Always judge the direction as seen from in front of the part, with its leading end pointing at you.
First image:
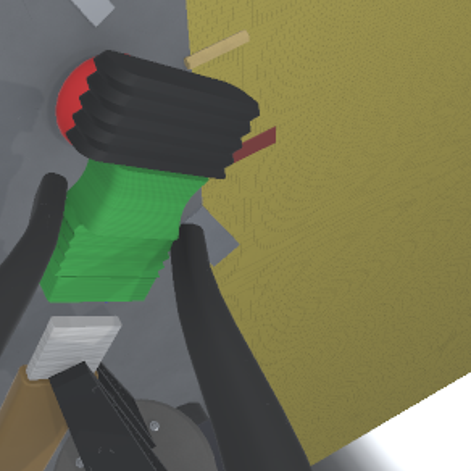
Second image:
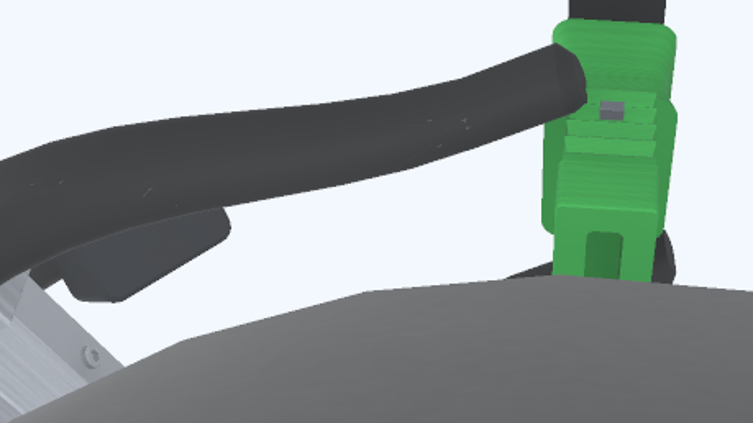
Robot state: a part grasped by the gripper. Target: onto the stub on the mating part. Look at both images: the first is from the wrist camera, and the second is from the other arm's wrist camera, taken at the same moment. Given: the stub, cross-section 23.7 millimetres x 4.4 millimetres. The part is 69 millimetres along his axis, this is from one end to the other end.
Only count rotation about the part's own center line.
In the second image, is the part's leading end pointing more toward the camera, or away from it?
Toward

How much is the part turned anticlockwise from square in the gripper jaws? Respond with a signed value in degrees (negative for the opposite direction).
-25

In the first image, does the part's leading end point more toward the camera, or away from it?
Away
